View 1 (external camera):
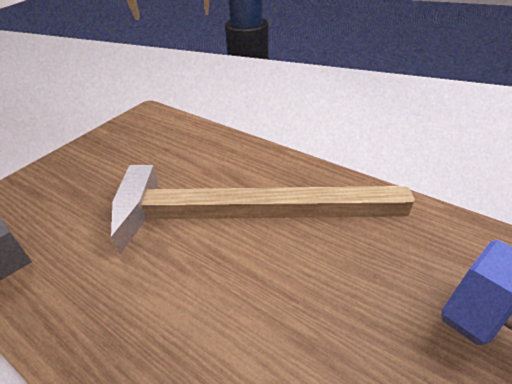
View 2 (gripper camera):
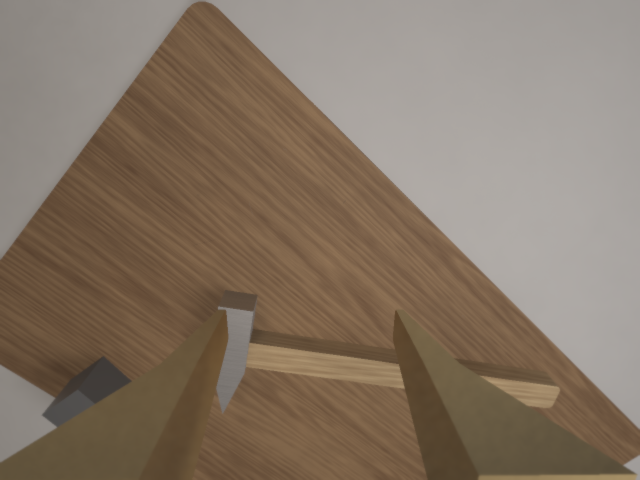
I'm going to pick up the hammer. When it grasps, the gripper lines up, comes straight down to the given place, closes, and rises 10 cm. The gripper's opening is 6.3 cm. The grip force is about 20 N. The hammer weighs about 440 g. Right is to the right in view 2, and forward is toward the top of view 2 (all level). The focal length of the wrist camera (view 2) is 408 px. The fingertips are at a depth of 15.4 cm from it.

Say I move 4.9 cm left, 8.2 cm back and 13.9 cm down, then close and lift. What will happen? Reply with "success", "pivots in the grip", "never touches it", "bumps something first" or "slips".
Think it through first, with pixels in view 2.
Open fingertips: (207, 316) and (289, 316)
Their height above the table: 0.9 cm
Way in: clear.
The fingers overlap it by 1.6 cm from their tips.
Width at the pads: 2.8 cm
Once gripped, the pads press on it head-on.
Weight: about 440 g
Center of mass: (259, 348), 3.1 cm horizontally from the middle of where it's gripped
The pads can hold that.
Answer: success

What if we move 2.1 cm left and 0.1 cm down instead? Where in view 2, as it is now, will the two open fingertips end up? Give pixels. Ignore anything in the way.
(170, 323) and (337, 323)

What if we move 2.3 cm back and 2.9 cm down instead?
(244, 332) and (379, 332)

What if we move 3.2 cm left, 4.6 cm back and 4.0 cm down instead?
(186, 358) and (310, 358)

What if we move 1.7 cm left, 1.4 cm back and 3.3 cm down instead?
(205, 311) and (341, 311)

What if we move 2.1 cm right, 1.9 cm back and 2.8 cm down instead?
(289, 326) and (426, 326)

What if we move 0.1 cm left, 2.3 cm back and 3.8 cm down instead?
(244, 321) and (374, 321)
